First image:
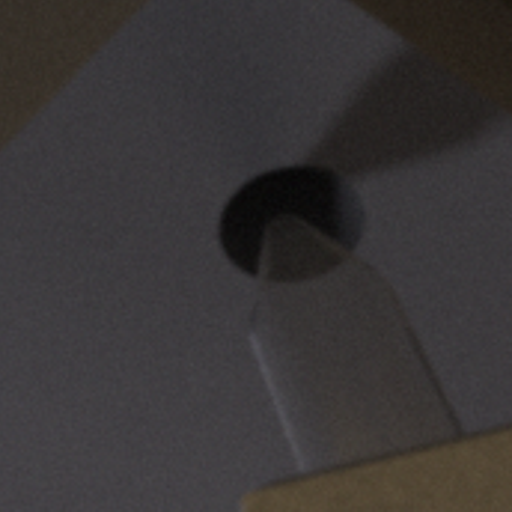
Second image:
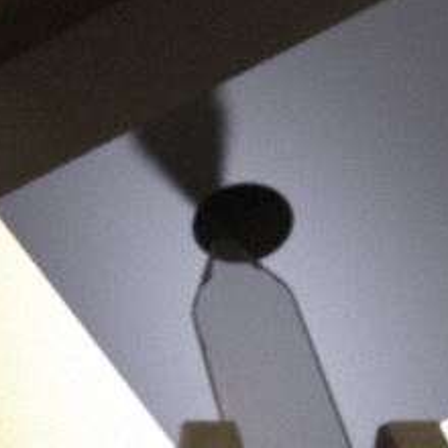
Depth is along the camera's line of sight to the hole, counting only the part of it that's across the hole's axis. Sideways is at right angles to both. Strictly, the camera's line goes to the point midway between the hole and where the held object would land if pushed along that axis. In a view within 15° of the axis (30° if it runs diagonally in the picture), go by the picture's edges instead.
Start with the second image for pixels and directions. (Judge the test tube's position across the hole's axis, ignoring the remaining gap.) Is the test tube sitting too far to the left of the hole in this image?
Yes

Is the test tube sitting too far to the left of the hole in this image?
Yes

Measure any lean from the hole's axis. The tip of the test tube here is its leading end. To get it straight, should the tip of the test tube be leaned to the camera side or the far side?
Lean it 4° to the camera side.

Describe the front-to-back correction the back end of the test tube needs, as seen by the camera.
Leaning away from the camera
